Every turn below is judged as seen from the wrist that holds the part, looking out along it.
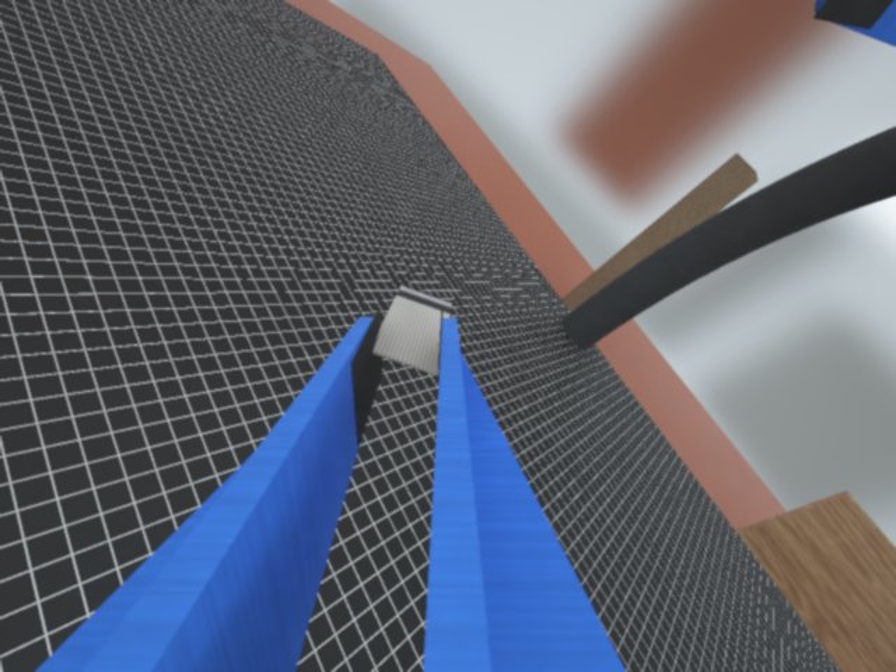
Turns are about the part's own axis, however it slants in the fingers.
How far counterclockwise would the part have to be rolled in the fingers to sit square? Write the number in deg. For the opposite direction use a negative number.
19
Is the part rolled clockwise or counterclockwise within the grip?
Clockwise
